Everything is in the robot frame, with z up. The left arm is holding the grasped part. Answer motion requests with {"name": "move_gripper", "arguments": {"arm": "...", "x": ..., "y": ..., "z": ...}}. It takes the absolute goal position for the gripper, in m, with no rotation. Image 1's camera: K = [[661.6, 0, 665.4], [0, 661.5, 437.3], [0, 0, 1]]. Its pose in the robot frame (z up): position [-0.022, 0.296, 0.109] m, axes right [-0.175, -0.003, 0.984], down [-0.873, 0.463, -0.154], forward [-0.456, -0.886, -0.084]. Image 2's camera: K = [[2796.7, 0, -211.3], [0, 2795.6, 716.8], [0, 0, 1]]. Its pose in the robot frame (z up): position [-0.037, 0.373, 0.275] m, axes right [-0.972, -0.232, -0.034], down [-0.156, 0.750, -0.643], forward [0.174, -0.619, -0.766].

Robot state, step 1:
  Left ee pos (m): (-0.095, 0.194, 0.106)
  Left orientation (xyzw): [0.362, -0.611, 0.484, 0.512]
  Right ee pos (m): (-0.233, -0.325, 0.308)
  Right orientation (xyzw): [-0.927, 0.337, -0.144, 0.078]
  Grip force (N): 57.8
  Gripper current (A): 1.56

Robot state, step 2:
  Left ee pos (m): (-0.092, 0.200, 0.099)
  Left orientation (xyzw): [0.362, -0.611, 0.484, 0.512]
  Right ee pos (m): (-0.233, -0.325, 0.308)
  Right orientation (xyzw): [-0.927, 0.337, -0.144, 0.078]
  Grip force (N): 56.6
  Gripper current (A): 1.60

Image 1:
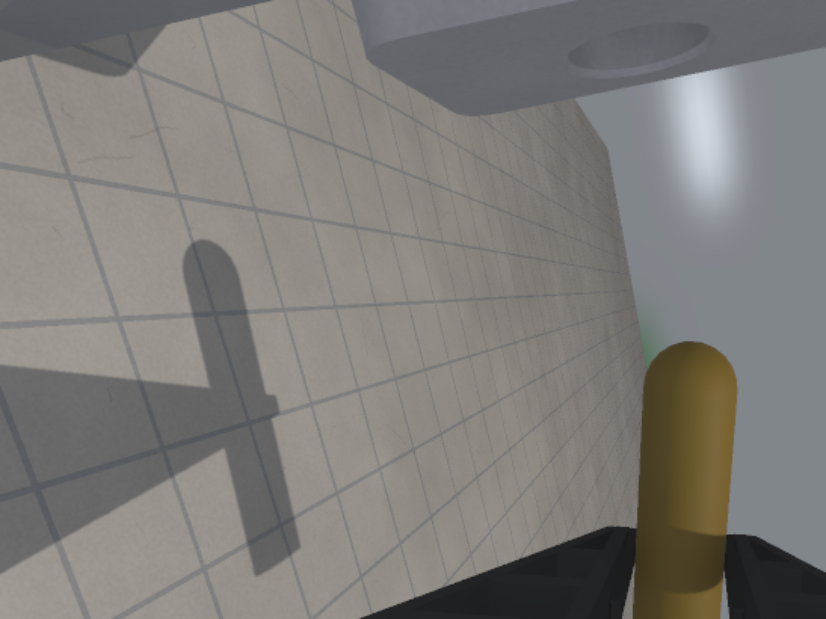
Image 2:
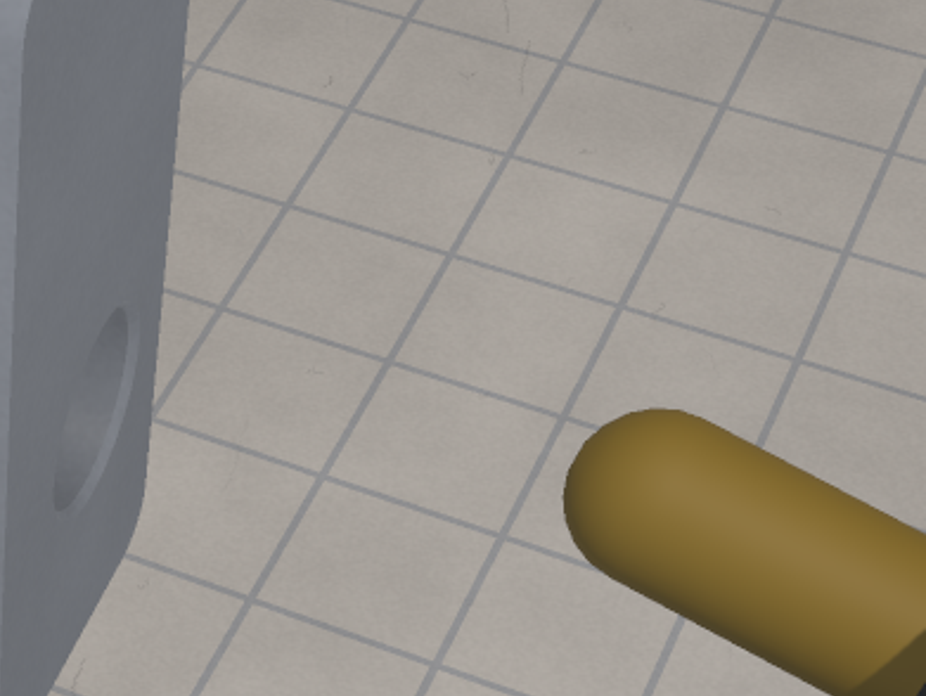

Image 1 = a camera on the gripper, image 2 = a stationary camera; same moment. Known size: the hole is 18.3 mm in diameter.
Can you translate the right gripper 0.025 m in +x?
{"name": "move_gripper", "arguments": {"arm": "right", "x": -0.208, "y": -0.325, "z": 0.308}}

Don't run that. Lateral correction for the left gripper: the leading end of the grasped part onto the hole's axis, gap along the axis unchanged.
{"name": "move_gripper", "arguments": {"arm": "left", "x": -0.090, "y": 0.210, "z": 0.098}}

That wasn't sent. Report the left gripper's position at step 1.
(-0.095, 0.194, 0.106)
